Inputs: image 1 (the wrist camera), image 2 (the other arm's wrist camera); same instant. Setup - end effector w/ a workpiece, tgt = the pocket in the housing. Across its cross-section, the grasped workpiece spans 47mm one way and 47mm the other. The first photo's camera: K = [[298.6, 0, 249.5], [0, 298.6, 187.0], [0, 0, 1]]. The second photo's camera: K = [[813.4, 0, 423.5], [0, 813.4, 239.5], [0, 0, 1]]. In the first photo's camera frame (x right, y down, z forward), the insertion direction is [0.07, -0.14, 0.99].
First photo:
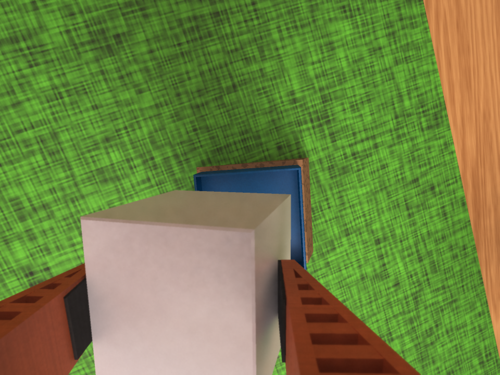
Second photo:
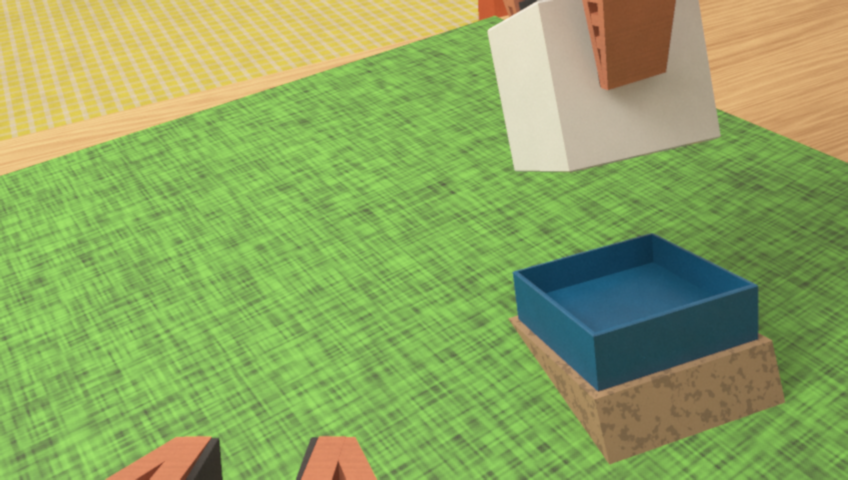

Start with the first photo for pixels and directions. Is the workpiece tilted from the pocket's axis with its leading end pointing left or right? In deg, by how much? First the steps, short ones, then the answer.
Leading end at (231, 250)
30 mm back along its center line: (195, 284)
If it were straight, that would be at (218, 286)
The difference has a component of 21.7 px left
At about 3.36 px/mm, that's 21.7 / 3.36 = 6.5 mm
Its rear end leans asin(6.5 / 30) = 13° that way, so its leading end points right
Final answer: 13 degrees right
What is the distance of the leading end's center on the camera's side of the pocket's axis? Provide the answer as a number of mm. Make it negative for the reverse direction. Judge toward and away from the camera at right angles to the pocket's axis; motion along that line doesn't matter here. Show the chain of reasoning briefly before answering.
The first photo: leading end at (231, 250), pocket at (250, 223)
The second photo: leading end at (610, 156), pocket at (626, 277)
Let g be the gap along the axis, d the offset away from the first photo's camera, and s the offset to the right in the first photo
s ≈ -4.3 mm
In the first photo it looks 12.1 mm out along the axis: 0.27 g + 0.96 d + 0.05 s = 12.1
In the second photo it looks 37.6 mm out along the axis: 0.91 g - 0.06 d - 0.41 s = 37.6
Solving: g = 39.5 mm, d = 1.7 mm
Final answer: -1.7
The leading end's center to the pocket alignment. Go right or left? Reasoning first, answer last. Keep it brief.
Leading end at (231, 250), pocket at (250, 223)
Gap along the axis ≈ 39.5 mm
Pushed straight in, it lands at (241, 224)
Its miss has a component of 8.2 px left
Scale that way ≈ 1.91 px/mm
Offset = 8.2 / 1.91 = 4.3 mm
Final answer: Right
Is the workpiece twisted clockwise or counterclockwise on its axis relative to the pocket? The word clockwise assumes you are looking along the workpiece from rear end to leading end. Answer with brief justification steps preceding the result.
Across its leading end, its midline runs from (180, 245) to (289, 256)
Matched to the pocket, that would run from (180, 249) to (289, 252)
So it's rolled about 4° clockwise
Final answer: Clockwise
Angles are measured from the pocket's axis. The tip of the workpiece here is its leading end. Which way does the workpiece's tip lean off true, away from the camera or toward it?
Toward
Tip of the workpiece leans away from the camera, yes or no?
No
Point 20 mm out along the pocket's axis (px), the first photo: (247, 235)
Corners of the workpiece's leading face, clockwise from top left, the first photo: (177, 191), (289, 195), (289, 313), (182, 297)
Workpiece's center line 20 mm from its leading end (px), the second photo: (598, 92)
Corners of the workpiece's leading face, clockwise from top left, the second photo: (517, 171), (642, 143), (717, 138), (570, 172)
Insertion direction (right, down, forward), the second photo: [0.15, 0.92, 0.35]
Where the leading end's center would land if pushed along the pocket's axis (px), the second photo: (618, 272)
